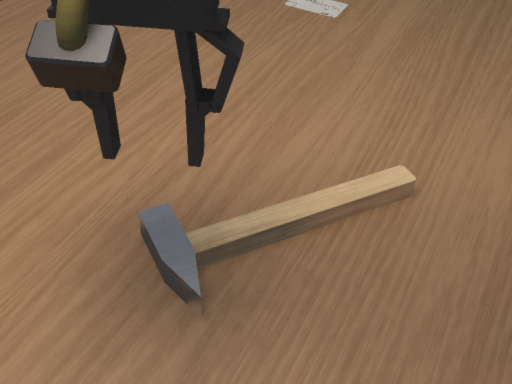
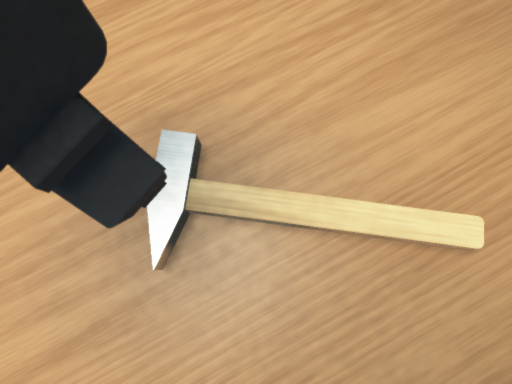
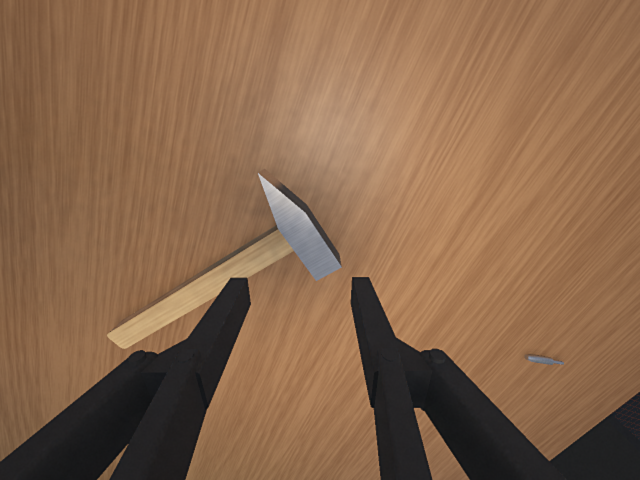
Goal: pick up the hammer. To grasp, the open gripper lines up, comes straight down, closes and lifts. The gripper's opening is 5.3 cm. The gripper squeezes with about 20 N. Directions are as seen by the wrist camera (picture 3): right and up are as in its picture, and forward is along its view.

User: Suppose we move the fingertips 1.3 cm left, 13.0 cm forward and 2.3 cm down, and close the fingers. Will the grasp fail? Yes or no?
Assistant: Yes
